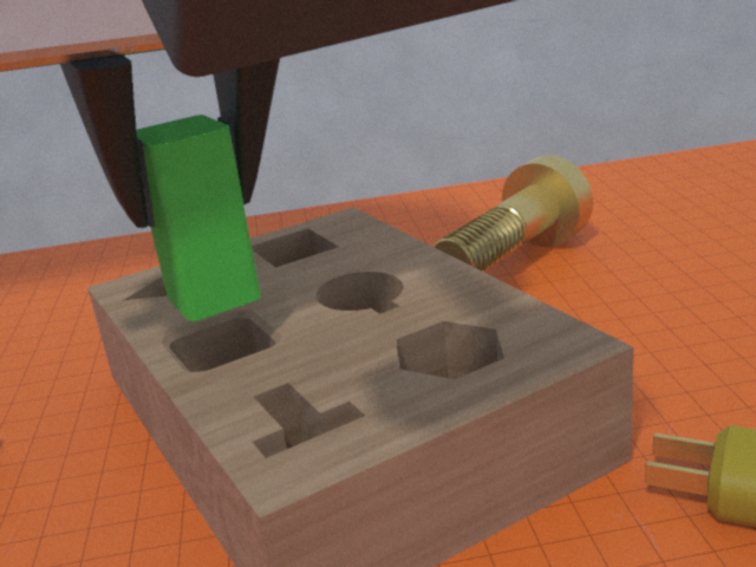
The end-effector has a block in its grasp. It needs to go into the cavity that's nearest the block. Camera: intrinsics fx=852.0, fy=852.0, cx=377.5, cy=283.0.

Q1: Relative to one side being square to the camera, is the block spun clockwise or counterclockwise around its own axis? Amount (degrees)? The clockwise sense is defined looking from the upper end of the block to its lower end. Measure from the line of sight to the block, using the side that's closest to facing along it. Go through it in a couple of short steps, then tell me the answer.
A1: Across its lower end, its midline runs from [177, 309] to [248, 285]
Square to the camera, that would run from [175, 305] to [251, 289]
So it's rolled about 16° counterclockwise
Answer: Counterclockwise, 16 degrees
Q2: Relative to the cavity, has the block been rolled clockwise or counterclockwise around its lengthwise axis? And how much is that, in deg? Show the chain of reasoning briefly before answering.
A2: Across its lower end, its midline runs from [177, 309] to [248, 285]
Matched to the cavity, that would run from [177, 309] to [248, 285]
So it's rolled about 0°
Answer: 0 degrees
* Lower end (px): [213, 297]
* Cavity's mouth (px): [220, 339]
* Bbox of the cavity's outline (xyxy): [163, 309, 280, 372]
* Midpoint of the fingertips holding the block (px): [191, 212]
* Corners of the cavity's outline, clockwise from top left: [163, 337], [244, 309], [280, 340], [193, 372]
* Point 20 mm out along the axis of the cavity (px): [207, 277]
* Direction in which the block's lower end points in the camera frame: [0.11, 0.90, 0.43]
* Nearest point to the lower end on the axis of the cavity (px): [212, 298]
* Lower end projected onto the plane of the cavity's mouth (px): [222, 338]
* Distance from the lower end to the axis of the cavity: 0.6 mm
